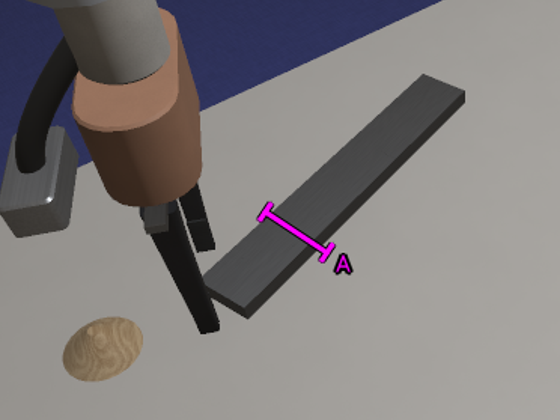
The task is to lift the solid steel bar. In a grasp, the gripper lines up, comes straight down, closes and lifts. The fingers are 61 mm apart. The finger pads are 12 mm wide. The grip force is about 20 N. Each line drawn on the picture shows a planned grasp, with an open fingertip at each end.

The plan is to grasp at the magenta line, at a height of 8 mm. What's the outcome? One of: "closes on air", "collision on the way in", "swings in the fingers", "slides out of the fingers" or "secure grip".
swings in the fingers
